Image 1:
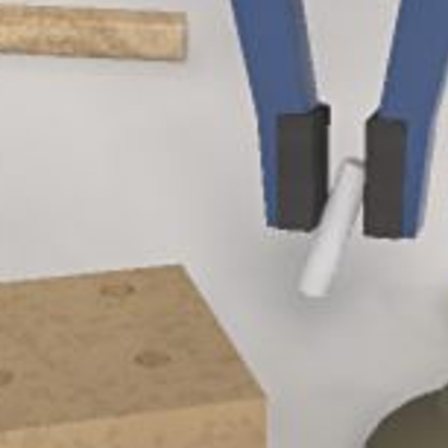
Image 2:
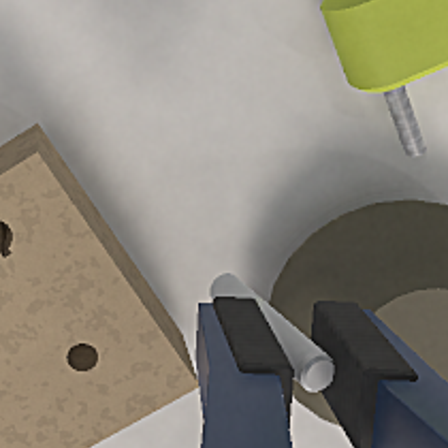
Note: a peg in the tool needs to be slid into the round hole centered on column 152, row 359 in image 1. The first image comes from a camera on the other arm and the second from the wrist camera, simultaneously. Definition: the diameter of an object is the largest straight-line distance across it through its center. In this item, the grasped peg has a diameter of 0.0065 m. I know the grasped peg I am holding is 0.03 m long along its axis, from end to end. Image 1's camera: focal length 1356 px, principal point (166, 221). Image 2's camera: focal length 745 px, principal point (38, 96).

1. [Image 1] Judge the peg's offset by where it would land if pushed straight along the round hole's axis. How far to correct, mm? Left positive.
32.2 mm

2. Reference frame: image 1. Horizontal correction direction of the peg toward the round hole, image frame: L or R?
L

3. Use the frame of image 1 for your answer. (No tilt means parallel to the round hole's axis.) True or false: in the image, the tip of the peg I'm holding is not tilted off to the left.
False

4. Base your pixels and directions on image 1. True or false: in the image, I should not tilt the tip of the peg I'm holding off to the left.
True

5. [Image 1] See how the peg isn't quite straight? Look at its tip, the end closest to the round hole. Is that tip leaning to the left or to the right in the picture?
Left

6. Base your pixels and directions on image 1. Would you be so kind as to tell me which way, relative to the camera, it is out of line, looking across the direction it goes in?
Away from the camera

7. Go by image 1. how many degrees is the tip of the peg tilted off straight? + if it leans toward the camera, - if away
-4°

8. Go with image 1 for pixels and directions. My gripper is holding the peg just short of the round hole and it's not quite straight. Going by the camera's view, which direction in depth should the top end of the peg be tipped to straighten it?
Away from the camera

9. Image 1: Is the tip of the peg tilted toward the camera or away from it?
away
